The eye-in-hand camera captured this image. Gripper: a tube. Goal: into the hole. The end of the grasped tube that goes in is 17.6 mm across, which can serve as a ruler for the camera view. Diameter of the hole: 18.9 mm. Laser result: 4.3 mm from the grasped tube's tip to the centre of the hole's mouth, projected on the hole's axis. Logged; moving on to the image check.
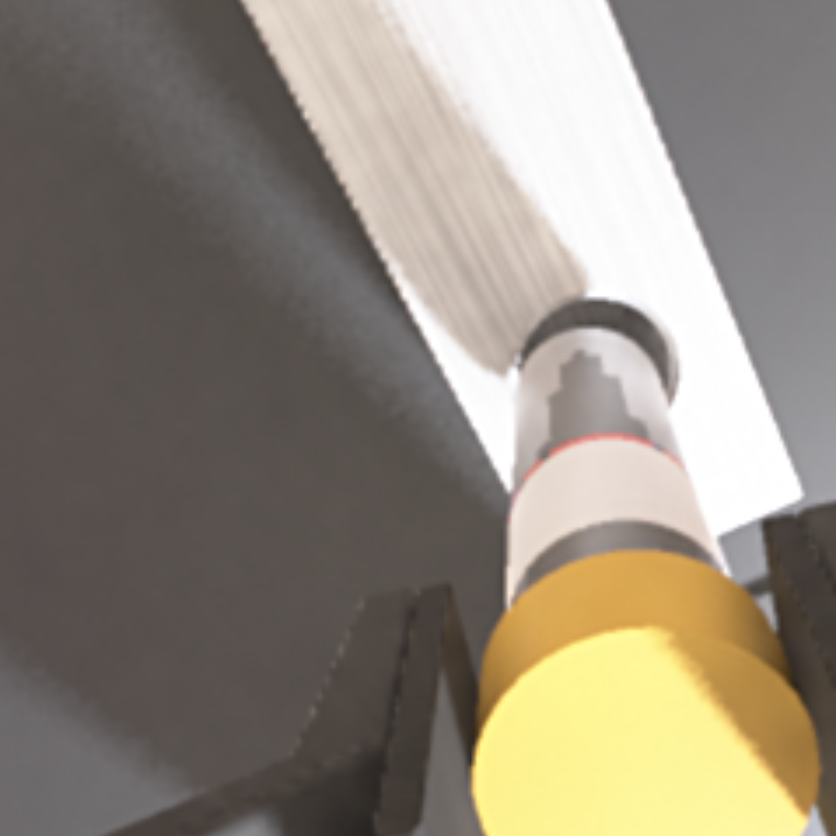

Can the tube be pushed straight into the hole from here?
Not yet. Swing the tube's back end 2° to the right and 6° further from the camera, pivoting on its tip. Move the tube 2 mm to the right and 1 mm nearer to the camera. Then slide it straight in.

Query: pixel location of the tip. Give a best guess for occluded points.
(587, 400)

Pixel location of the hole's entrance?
(595, 376)

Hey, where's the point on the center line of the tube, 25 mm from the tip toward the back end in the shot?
(598, 470)

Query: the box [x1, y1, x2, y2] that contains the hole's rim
[518, 300, 671, 447]

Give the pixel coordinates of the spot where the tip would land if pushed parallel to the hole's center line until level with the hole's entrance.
(583, 386)

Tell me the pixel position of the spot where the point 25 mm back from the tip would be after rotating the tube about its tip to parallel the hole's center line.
(614, 491)
